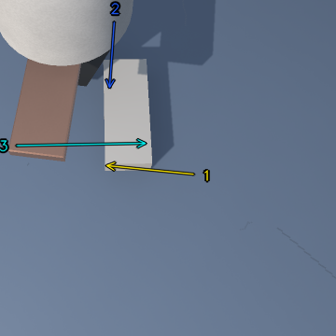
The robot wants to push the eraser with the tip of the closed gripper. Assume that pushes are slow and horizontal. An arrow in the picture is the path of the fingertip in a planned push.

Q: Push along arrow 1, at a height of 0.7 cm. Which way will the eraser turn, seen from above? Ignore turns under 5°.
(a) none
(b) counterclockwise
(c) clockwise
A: c
